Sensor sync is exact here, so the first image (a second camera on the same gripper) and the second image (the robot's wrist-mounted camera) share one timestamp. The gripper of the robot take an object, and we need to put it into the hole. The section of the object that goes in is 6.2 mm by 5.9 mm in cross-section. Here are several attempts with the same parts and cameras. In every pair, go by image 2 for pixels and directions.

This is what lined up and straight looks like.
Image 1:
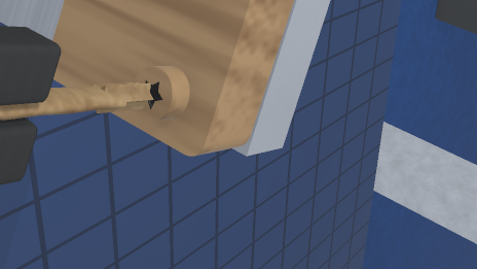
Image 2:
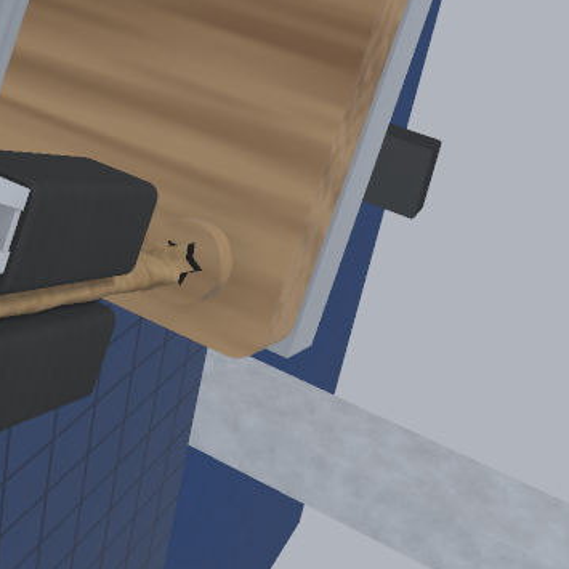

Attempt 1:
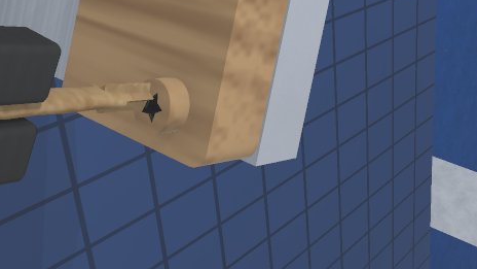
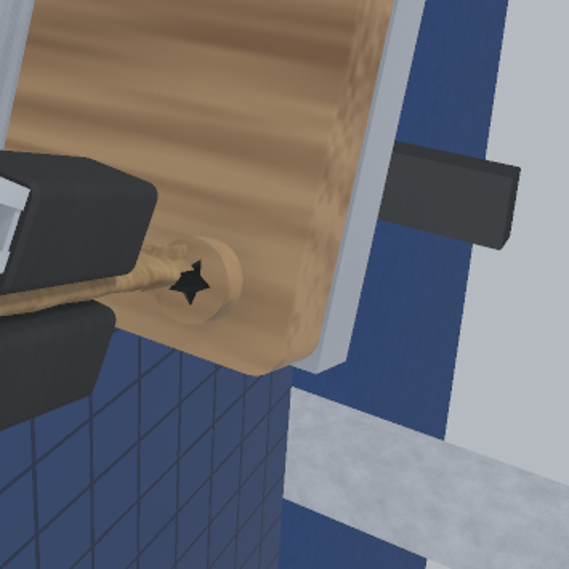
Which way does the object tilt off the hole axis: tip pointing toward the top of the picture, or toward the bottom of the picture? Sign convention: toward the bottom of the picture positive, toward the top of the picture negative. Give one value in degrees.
-2
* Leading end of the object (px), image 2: x=175, y=262
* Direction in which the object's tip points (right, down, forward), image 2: [0.33, 0.06, 0.94]

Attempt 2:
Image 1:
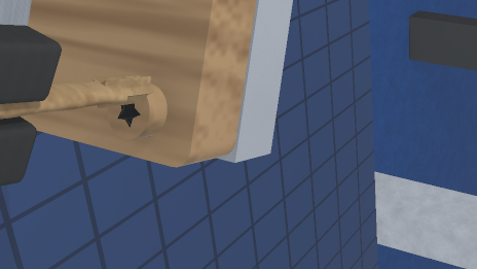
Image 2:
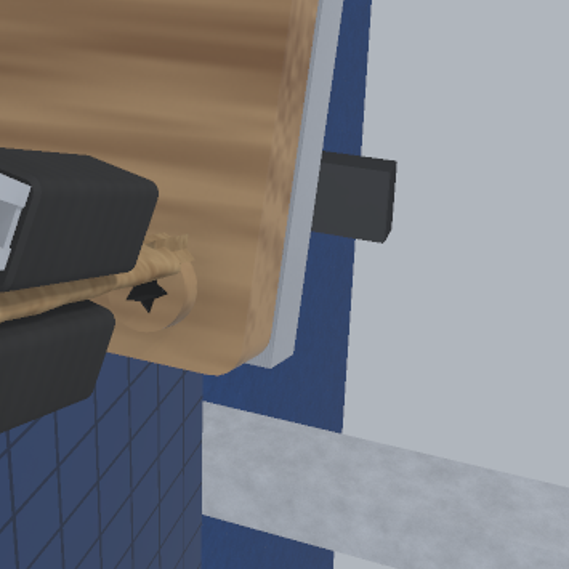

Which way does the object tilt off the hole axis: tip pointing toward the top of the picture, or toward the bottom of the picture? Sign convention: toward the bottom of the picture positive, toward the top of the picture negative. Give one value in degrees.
-2
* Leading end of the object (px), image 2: x=176, y=251
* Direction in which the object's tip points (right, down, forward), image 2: [0.33, 0.01, 0.95]

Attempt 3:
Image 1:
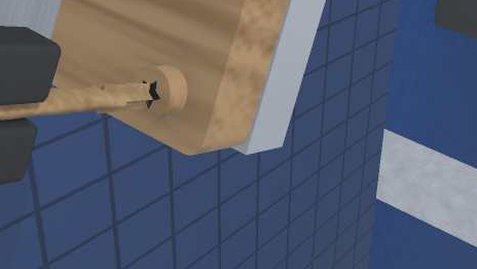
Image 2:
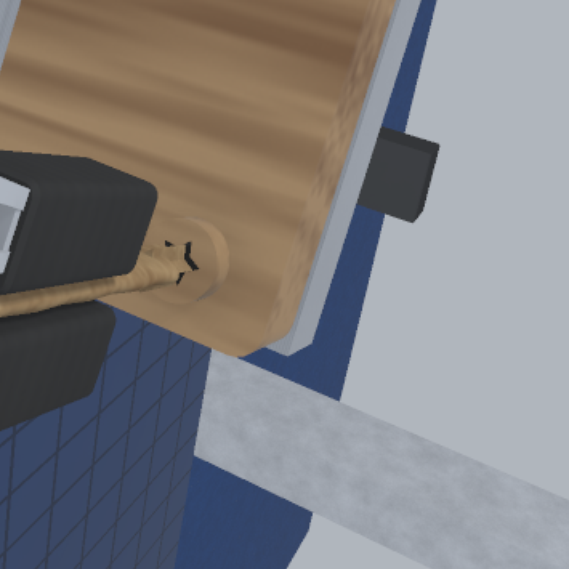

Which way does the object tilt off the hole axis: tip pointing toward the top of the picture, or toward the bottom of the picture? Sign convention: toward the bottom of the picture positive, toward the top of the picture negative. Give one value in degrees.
0
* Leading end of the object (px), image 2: x=173, y=262
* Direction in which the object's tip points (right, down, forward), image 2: [0.32, 0.06, 0.95]
